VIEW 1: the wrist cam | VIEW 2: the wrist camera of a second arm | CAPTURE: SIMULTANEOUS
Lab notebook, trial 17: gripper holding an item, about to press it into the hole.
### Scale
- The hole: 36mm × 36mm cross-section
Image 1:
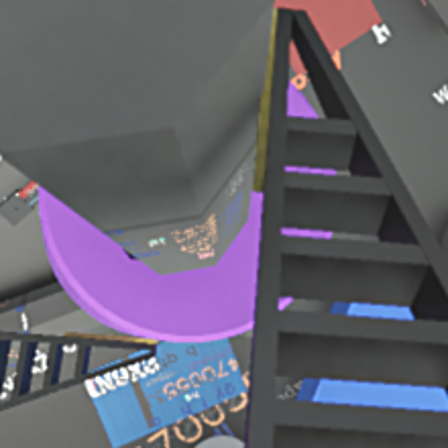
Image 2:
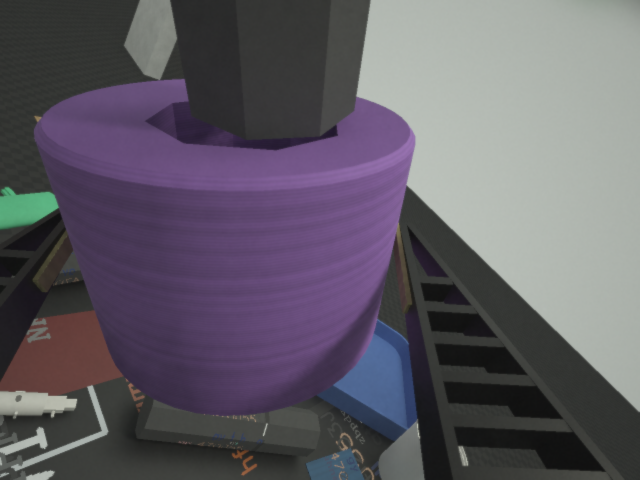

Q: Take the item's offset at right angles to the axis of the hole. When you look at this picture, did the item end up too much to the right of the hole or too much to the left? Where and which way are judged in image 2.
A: right
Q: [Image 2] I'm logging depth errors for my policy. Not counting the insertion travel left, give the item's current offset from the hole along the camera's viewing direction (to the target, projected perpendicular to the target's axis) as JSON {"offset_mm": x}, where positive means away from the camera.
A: {"offset_mm": 1.4}
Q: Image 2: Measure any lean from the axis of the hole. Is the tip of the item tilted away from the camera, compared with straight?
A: Yes
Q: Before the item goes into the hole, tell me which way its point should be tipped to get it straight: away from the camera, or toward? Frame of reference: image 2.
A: Toward
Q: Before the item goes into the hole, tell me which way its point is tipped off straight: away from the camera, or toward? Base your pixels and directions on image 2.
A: Away
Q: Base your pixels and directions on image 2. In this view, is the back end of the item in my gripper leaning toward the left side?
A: Yes
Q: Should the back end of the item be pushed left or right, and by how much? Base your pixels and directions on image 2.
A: Right, 2°
